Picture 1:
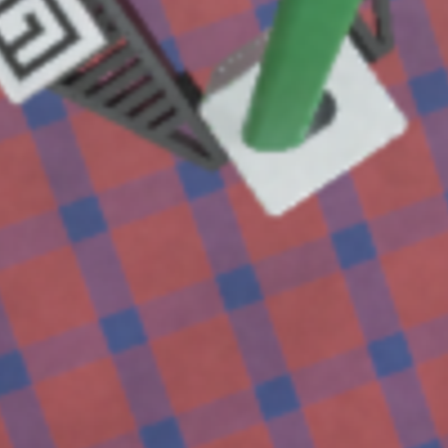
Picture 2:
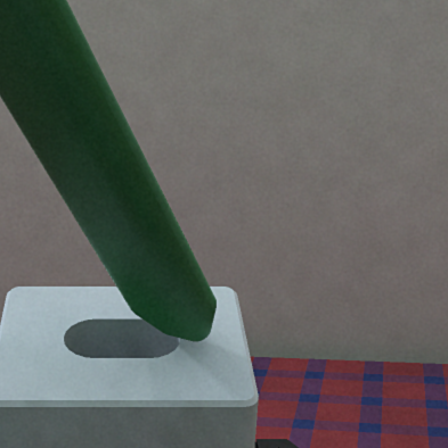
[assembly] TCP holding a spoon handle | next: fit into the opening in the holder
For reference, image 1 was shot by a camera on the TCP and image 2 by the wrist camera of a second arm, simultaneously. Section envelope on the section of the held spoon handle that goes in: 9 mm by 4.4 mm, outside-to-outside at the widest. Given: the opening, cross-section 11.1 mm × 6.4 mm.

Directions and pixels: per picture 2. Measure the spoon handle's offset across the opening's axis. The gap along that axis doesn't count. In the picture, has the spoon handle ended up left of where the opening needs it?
No
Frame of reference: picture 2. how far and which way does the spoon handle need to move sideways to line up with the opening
6.0 mm left
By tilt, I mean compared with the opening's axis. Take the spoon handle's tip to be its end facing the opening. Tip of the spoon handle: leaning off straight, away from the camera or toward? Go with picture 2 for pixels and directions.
Away
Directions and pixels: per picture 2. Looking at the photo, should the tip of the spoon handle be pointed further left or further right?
It should be pointed further left.
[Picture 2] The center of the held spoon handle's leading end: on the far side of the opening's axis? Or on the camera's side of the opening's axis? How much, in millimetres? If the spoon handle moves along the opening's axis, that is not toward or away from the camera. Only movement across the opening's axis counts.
Far side, 0.7 mm
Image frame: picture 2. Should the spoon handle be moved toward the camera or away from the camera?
toward the camera
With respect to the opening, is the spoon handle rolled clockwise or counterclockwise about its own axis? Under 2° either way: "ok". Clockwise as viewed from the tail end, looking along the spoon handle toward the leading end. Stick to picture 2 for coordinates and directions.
Clockwise
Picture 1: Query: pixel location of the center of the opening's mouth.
[301, 116]
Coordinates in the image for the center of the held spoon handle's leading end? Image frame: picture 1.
[268, 144]
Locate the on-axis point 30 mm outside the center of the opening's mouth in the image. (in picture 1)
[308, 148]
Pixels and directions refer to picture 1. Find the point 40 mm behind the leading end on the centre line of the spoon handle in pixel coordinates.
[307, 35]
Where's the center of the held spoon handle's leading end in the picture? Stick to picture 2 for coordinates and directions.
[185, 326]
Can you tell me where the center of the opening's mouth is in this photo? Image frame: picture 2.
[121, 337]
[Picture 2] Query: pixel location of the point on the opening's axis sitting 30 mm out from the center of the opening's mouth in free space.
[121, 33]
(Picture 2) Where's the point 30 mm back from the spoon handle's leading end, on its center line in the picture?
[59, 101]
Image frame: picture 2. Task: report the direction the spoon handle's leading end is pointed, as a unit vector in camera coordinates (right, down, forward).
[0.35, 0.67, 0.66]
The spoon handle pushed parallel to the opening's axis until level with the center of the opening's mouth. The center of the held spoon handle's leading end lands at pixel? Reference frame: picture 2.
[185, 335]
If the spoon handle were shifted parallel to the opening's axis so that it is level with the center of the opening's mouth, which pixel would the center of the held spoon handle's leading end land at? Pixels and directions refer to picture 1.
[268, 143]
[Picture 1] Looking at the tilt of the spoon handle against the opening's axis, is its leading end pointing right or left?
Left
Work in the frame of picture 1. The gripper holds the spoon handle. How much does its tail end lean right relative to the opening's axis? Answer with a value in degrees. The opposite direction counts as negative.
7
